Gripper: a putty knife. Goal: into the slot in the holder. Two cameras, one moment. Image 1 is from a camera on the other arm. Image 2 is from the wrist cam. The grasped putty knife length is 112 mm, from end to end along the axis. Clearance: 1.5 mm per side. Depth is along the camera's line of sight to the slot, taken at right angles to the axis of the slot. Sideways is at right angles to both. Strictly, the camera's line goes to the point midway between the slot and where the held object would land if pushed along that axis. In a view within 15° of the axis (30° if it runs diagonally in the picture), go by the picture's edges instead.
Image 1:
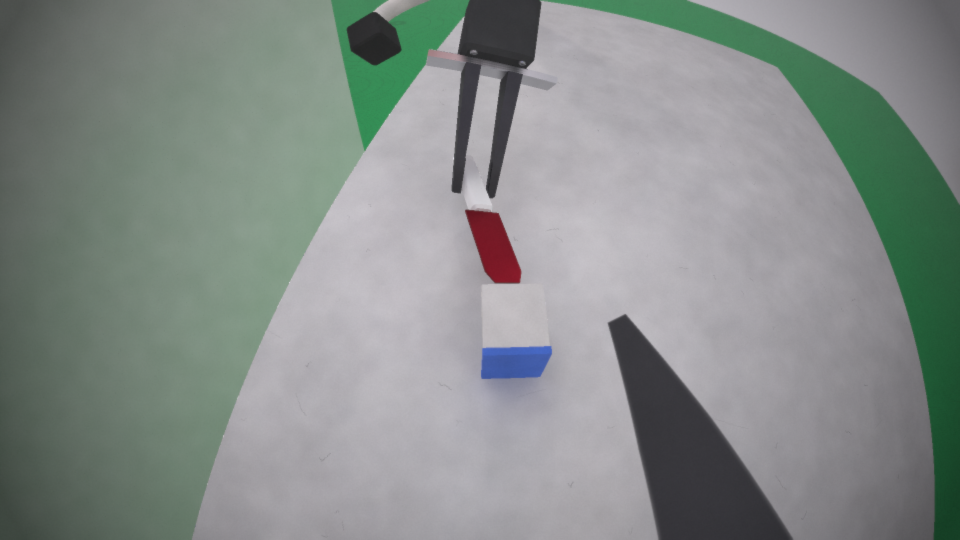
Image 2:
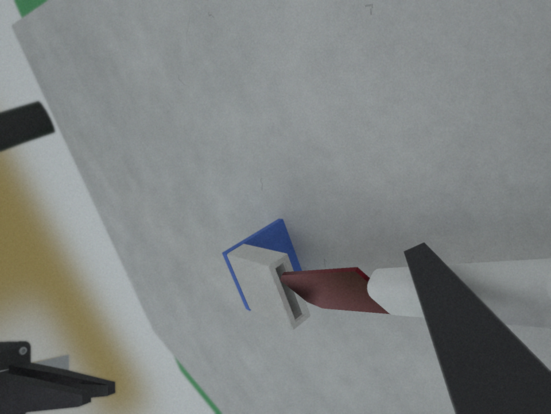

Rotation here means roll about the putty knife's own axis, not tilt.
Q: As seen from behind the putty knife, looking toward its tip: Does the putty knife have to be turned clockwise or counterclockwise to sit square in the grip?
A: clockwise
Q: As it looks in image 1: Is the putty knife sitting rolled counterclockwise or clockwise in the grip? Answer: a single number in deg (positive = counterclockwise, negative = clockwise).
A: -10
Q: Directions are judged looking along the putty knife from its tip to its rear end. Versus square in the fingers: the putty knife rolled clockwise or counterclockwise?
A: clockwise
